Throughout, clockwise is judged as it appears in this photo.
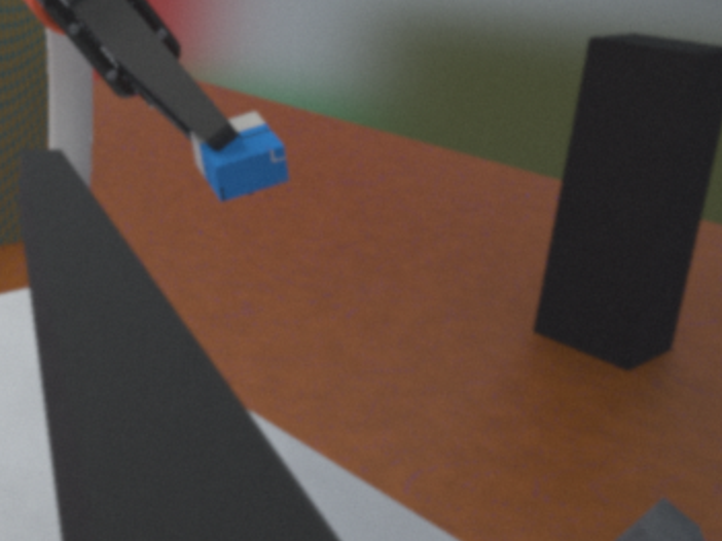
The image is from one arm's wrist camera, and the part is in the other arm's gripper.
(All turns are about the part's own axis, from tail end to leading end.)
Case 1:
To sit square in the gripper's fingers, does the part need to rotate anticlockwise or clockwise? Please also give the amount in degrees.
anticlockwise, 22.2°
